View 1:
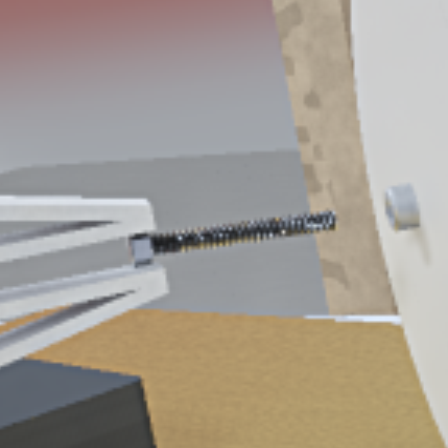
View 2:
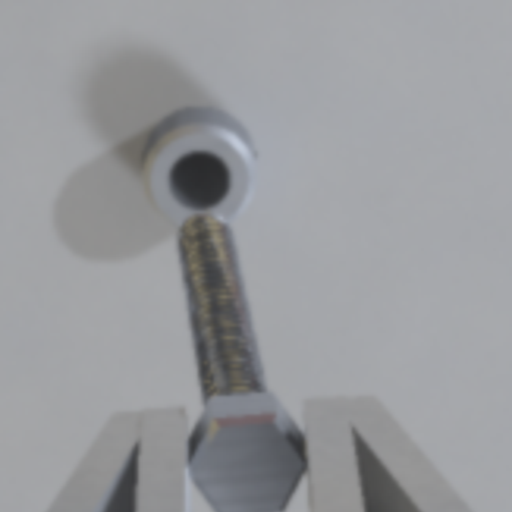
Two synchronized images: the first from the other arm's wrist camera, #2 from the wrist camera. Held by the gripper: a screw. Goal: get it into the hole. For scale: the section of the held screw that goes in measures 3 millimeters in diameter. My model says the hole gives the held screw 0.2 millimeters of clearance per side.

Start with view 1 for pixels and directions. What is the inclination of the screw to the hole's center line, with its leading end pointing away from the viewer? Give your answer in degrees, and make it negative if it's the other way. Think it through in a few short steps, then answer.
If it were straight, the screw would be seen about 80° from end-on
It's seen about 78° from end-on
Its rear end leans 80 - 78 = 2° toward the viewer, so its leading end points away from the viewer
=> 2

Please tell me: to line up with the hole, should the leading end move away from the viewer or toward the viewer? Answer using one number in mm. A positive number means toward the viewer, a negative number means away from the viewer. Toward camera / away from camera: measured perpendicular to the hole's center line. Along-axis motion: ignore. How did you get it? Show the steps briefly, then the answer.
View 1: leading end at [334, 220], hole at [389, 210]
View 2: leading end at [205, 237], hole at [199, 180]
Let g be the gap along the axis, d the offset away from view 1's camera, and s the offset downward in view 1
s ≈ -0.1 mm
In view 1 it looks 7.4 mm out along the axis: 0.98 g + 0.21 d = 7.4
In view 2 it looks 2.9 mm out along the axis: 0.33 g - 0.92 d + 0.2 s = 2.9
Solving: g = 7.6 mm, d = -0.4 mm
=> -0.4
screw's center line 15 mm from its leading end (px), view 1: [223, 235]
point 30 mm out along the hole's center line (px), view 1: [168, 253]
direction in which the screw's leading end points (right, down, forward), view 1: [0.92, -0.16, 0.36]
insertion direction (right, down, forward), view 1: [0.92, -0.22, 0.33]
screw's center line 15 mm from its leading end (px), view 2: [227, 354]
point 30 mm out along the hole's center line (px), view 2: [204, 408]
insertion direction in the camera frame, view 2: [-0.05, -0.22, 0.97]
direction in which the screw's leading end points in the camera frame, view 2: [-0.11, -0.23, 0.97]
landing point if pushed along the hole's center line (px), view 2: [203, 187]
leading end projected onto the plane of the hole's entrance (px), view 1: [389, 209]
